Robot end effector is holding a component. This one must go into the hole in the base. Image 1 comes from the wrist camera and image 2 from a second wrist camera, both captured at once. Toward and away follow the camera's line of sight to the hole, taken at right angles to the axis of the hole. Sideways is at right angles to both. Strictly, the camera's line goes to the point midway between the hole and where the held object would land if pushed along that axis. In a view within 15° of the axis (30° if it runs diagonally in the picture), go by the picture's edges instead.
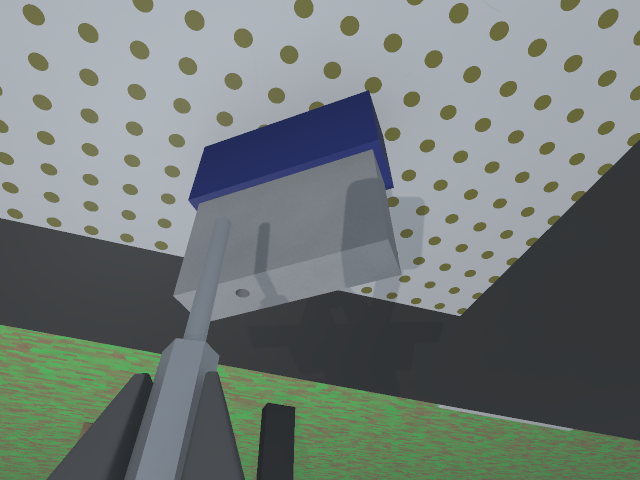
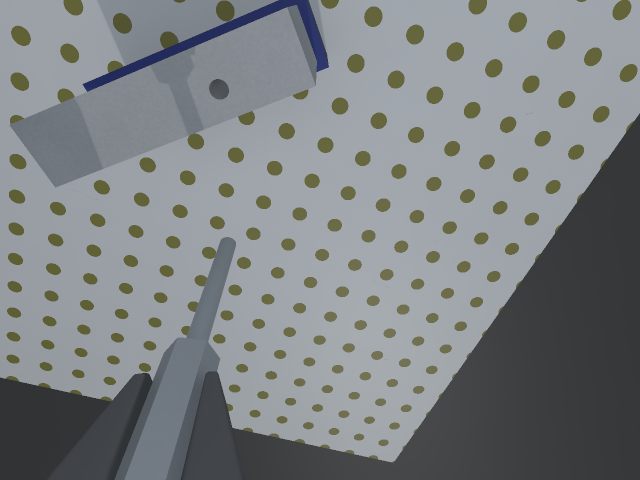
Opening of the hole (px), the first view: x=242, y=293
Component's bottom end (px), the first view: x=223, y=222
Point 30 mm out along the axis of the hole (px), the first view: x=230, y=376
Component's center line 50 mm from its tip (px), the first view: x=179, y=402
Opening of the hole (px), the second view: x=219, y=89
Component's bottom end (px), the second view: x=228, y=243
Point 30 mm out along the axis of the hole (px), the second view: x=185, y=119
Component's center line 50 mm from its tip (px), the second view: x=178, y=399
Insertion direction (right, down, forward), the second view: [-0.02, -0.49, 0.87]
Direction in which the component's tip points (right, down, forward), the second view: [-0.02, -0.55, 0.84]
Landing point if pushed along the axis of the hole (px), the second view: x=232, y=231
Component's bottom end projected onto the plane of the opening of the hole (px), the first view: x=226, y=206

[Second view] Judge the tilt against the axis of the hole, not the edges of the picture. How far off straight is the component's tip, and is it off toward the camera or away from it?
3°, toward the camera

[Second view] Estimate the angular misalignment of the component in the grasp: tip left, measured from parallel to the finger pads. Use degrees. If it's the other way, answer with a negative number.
0

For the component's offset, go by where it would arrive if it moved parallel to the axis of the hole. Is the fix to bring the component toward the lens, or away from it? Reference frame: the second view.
Toward the lens, 33.2 mm.

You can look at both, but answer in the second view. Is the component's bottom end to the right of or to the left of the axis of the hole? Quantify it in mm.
Right, 20.4 mm

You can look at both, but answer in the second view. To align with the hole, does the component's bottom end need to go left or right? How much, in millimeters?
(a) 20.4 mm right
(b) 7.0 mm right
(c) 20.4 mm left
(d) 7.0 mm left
c

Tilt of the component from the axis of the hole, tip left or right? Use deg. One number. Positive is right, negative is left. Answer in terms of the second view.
-2

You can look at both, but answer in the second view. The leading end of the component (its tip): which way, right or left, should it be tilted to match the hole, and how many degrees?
Right, 2°

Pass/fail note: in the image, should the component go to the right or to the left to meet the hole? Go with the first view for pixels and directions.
To the right

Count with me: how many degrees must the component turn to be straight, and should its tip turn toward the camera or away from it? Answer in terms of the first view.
4 degrees, toward the camera.

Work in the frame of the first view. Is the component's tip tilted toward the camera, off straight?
No.
